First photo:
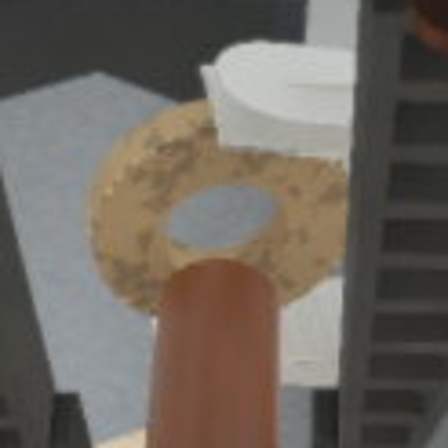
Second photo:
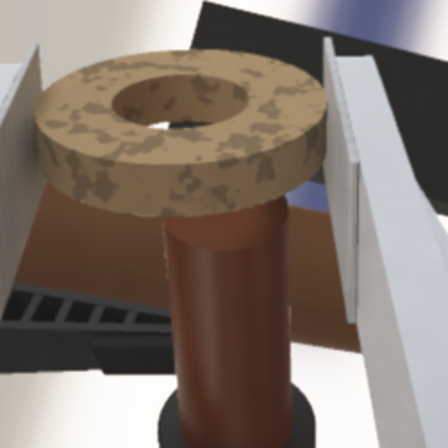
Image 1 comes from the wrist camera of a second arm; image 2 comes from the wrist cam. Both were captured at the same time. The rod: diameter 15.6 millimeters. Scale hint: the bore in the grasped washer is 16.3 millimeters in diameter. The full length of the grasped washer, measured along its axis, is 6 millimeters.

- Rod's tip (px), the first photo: (219, 304)
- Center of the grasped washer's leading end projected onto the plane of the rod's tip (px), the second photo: (186, 206)
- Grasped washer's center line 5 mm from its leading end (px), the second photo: (180, 110)
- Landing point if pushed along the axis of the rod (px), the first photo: (222, 277)

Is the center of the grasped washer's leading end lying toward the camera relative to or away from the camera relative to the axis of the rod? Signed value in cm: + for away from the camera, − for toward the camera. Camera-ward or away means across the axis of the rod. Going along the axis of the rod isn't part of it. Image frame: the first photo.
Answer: -0.5

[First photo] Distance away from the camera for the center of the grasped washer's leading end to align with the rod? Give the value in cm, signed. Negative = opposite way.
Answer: 0.5
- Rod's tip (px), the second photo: (225, 208)
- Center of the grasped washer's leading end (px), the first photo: (225, 233)
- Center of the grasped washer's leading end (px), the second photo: (182, 148)

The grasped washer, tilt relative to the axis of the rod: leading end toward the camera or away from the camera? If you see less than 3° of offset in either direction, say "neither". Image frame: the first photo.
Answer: neither

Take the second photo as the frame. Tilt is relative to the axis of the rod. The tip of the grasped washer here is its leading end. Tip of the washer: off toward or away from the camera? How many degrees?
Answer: Toward, 11°

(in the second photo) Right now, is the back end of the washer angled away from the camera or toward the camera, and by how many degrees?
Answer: Away from the camera, 11 degrees
